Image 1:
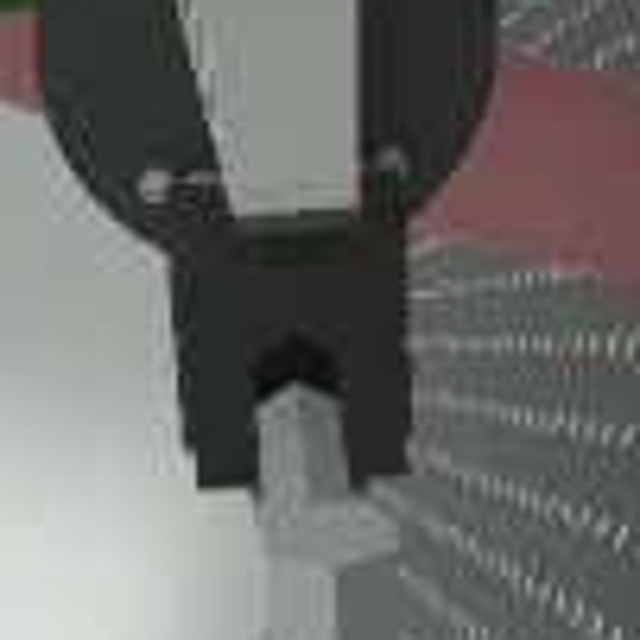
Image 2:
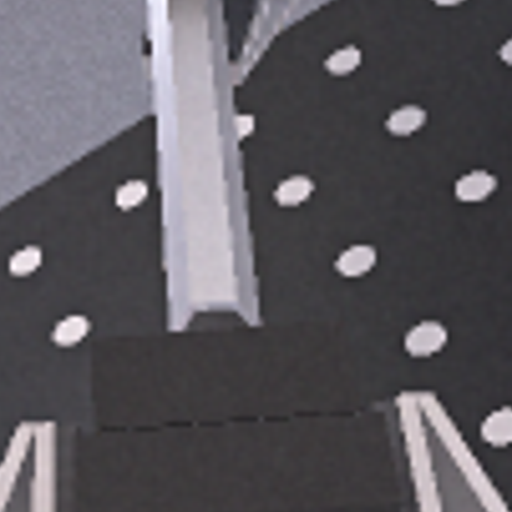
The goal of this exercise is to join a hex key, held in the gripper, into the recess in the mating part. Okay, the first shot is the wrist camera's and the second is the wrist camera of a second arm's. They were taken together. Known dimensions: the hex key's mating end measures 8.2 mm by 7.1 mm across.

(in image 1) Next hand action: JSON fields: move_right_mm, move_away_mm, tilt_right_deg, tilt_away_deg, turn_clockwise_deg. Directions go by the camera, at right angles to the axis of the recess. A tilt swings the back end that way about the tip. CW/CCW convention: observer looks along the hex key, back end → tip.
{"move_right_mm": 0.3, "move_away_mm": -0.1, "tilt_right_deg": 0, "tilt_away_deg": 0, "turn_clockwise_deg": 0}
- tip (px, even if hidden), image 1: x=298, y=423
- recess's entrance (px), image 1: x=296, y=379
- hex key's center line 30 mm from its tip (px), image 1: x=313, y=580
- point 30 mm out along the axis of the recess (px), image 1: x=312, y=521
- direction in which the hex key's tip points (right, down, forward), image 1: [0.01, -0.55, 0.83]
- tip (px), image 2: x=216, y=334
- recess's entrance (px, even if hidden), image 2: x=222, y=412
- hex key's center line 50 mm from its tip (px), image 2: x=187, y=29
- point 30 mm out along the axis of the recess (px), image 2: x=201, y=200
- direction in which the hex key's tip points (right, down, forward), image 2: [0.02, 0.74, -0.67]
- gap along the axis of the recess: 10 mm
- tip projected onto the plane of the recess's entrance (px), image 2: x=223, y=410
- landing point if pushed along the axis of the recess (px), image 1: x=293, y=380
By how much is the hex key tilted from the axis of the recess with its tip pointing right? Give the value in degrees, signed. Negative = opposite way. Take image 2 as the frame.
0
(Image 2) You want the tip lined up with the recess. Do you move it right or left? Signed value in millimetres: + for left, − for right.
0
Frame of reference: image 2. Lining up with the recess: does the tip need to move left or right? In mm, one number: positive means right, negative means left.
0
